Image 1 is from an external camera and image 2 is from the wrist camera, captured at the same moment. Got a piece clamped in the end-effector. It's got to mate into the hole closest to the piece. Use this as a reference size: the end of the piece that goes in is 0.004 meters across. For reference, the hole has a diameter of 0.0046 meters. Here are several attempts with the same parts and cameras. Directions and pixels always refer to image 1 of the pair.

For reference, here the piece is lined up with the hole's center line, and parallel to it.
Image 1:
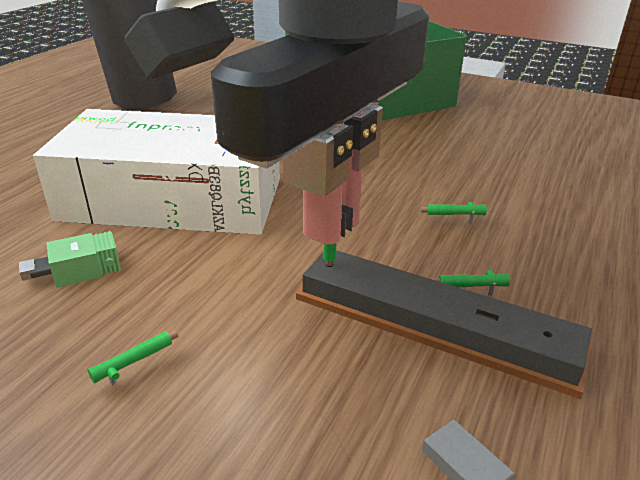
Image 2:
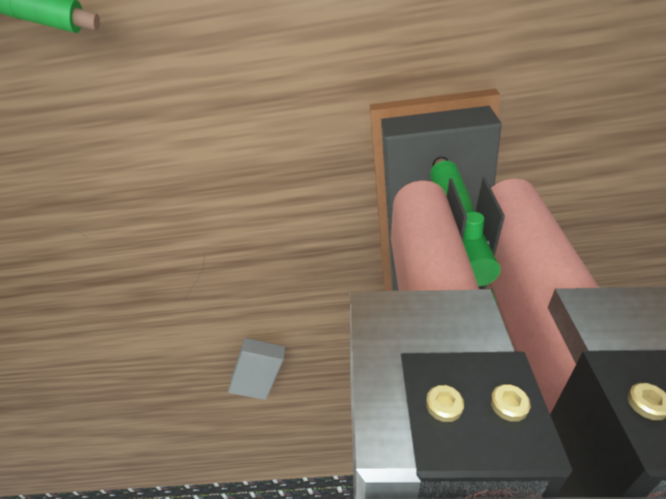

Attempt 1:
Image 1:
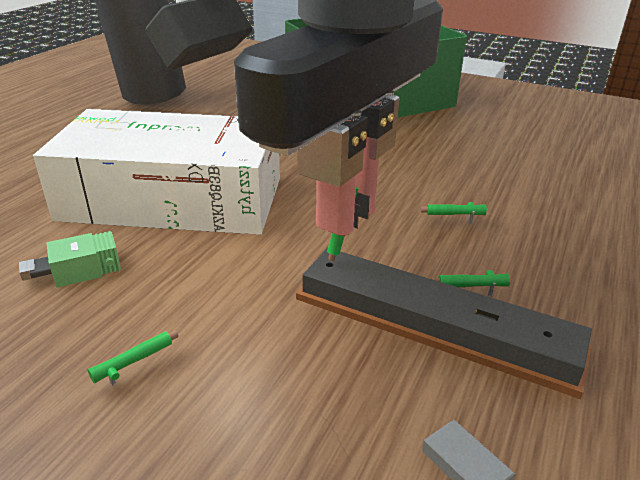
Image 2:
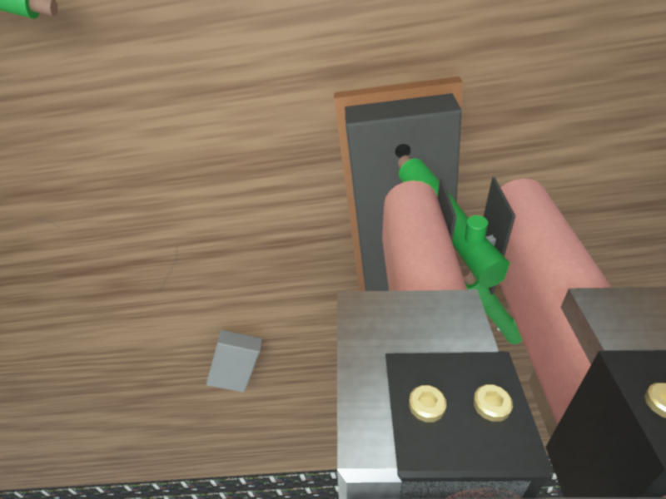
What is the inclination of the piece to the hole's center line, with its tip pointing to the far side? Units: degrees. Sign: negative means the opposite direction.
-13.3
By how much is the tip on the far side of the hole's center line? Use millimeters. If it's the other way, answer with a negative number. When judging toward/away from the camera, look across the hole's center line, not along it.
-0.6
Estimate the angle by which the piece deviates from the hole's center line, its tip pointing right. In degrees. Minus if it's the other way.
-13.1

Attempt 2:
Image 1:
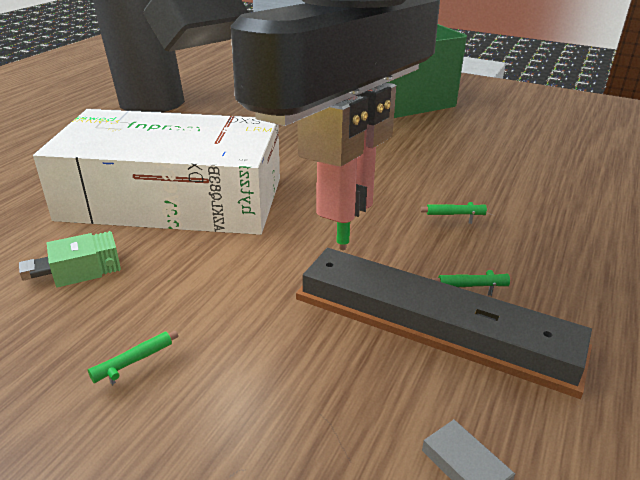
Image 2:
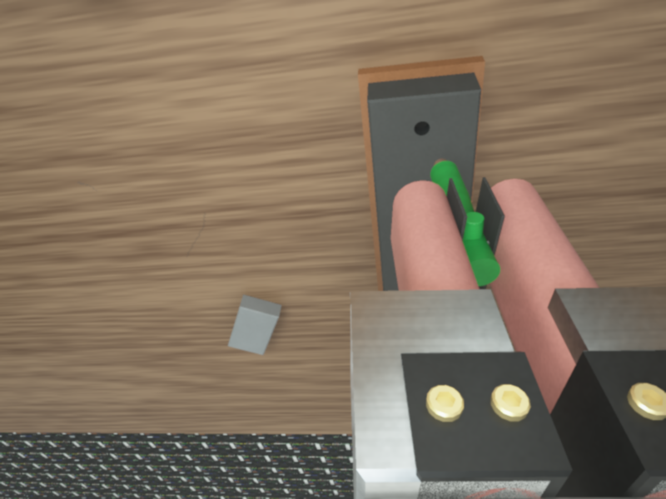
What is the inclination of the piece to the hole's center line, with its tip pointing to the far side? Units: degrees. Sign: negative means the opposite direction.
-5.0
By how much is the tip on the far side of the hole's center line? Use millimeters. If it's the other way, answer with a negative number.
1.6
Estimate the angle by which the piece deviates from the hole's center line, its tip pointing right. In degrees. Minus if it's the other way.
0.3

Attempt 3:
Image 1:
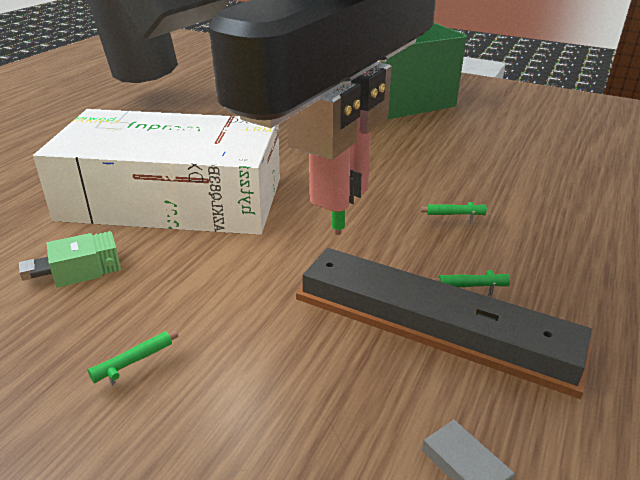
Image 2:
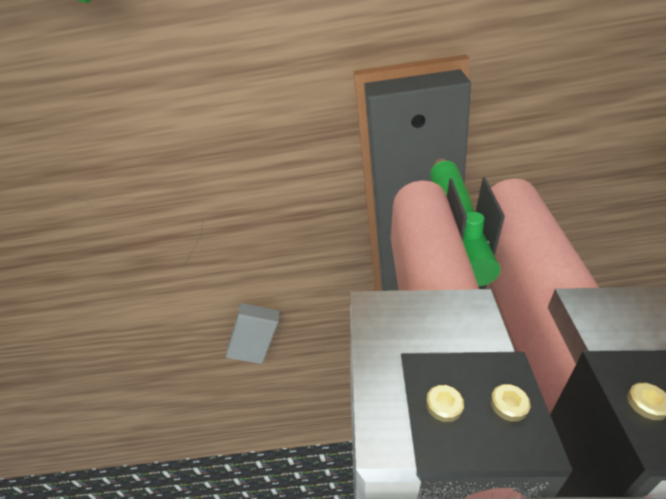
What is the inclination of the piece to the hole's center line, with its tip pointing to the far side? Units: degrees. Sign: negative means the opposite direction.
1.9
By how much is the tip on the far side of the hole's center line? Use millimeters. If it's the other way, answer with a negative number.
0.5
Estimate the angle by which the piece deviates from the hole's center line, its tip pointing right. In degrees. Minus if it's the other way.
1.2
